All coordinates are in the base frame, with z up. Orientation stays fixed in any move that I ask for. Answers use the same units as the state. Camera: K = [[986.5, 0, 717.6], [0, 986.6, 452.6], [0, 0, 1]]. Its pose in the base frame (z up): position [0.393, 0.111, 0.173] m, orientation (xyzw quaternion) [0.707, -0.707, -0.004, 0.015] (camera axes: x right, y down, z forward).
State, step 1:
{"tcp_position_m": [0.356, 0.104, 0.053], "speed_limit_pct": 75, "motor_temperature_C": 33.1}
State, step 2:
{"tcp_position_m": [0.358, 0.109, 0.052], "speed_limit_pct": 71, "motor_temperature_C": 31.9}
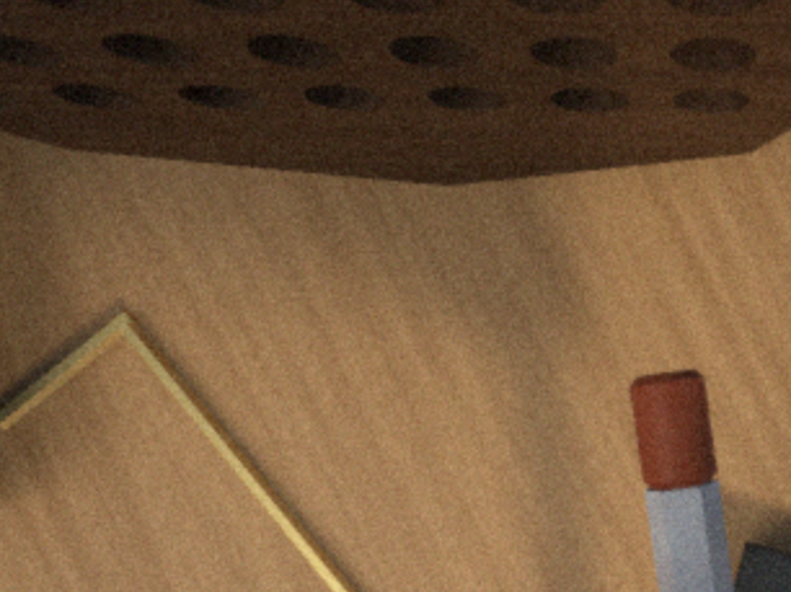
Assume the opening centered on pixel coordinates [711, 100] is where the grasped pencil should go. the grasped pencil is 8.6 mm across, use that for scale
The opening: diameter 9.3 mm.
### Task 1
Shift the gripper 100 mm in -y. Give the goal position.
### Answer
[0.358, 0.009, 0.052]

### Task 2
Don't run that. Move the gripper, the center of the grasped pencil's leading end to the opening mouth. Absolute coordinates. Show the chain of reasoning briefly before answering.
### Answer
Now at [0.358, 0.109, 0.052]
Move by [0.033, -0.005, -0.007]
x: 0.358 + 0.033 = 0.391
y: 0.109 - 0.005 = 0.104
z: 0.052 - 0.007 = 0.045
Answer: [0.391, 0.104, 0.045]
